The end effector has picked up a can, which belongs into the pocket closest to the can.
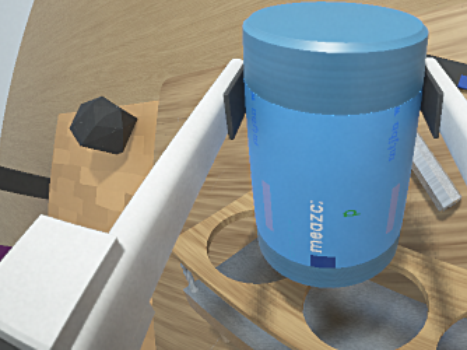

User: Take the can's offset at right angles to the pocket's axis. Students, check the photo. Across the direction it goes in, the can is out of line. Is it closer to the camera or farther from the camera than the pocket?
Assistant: Farther
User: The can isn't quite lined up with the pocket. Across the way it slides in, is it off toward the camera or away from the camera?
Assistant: away
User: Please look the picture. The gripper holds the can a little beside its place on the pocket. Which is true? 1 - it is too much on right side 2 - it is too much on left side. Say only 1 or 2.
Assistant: 2
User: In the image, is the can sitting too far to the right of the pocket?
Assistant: No
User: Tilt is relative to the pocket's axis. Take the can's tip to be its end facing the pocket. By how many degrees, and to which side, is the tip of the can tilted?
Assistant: 2° to the left
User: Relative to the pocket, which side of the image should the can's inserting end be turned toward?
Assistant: Right
